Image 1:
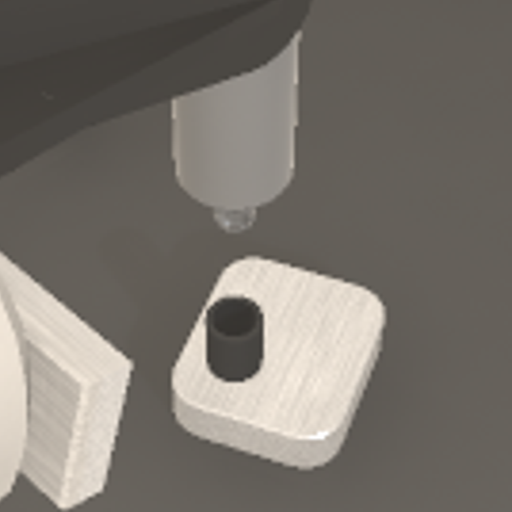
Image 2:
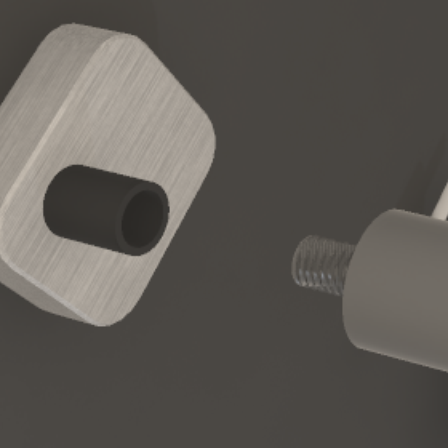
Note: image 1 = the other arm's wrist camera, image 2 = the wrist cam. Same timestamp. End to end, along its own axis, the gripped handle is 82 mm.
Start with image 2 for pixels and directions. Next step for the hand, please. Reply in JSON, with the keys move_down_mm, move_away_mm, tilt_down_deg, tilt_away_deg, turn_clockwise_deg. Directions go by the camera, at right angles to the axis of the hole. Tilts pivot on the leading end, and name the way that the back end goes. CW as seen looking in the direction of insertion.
{"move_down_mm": 0.0, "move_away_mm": 0.0, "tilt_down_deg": 0, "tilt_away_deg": 0, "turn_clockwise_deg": 0}

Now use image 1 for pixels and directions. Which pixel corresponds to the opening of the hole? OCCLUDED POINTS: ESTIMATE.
(234, 318)

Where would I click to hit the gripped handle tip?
(234, 216)

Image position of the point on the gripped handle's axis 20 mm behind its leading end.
(234, 134)

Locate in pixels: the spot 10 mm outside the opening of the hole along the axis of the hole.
(234, 286)

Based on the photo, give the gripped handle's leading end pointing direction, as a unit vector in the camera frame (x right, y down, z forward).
[0.01, 0.50, 0.87]

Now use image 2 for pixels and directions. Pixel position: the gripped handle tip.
(306, 260)

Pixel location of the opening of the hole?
(143, 219)

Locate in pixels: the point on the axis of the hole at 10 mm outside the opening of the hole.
(196, 232)

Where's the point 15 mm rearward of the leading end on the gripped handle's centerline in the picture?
(395, 282)

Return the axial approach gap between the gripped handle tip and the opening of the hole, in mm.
29.5

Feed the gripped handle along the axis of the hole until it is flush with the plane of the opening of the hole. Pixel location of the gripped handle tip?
(143, 219)

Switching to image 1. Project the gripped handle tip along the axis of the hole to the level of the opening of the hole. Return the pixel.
(234, 318)
